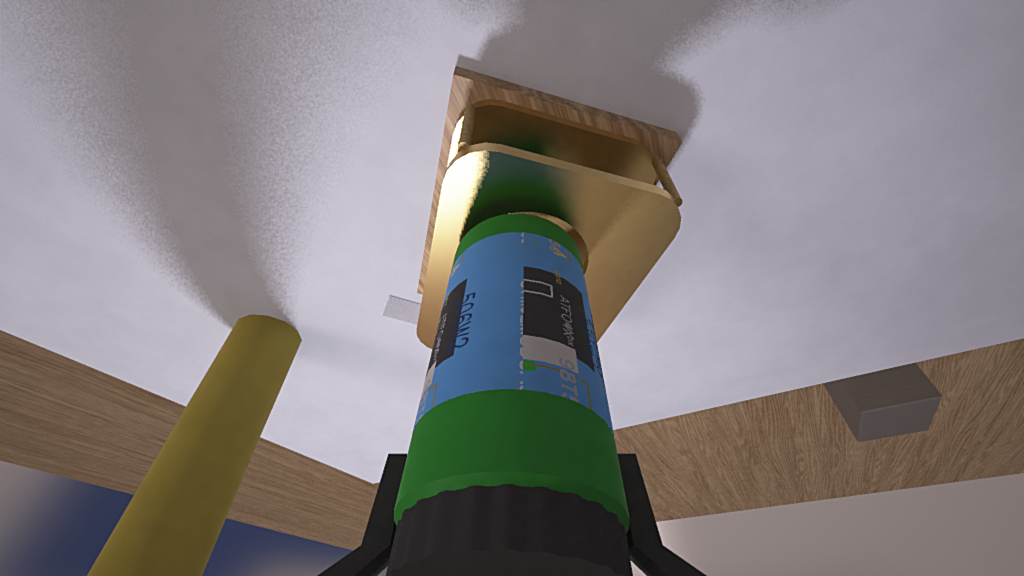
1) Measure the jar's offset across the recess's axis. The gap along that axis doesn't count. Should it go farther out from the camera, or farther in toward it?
Farther out from the camera, 5.7 mm.

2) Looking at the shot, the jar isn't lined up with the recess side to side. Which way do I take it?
Right

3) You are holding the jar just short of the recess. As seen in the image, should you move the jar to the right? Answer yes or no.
Yes

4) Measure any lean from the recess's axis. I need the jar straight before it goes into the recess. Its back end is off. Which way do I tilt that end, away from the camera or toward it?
Away from the camera.
